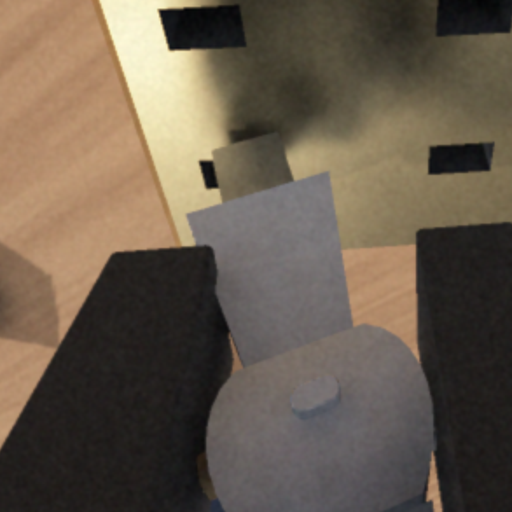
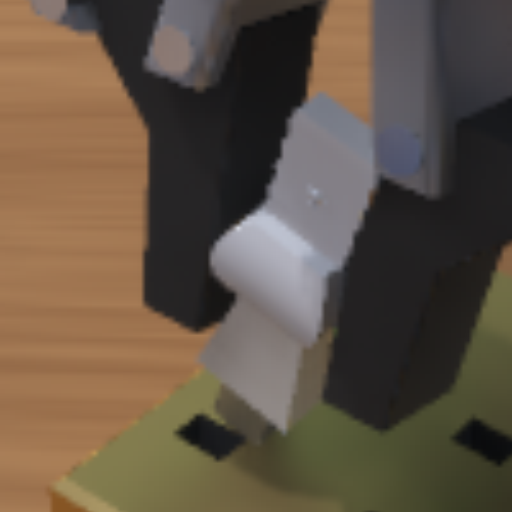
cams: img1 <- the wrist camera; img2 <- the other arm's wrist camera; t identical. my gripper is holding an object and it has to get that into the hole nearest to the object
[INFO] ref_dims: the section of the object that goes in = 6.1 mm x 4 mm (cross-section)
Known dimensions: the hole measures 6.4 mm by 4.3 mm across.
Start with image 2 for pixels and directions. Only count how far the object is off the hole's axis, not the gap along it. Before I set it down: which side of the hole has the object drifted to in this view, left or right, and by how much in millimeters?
Right, 4 millimeters

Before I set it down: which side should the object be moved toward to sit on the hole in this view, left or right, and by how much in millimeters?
Left, 4 millimeters

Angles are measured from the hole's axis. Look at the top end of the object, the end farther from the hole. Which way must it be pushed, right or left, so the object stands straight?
Left

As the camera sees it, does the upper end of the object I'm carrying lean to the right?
Yes

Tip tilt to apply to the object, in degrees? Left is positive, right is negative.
-11°

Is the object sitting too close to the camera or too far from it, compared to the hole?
Too far

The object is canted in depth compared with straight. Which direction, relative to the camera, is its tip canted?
Away from the camera
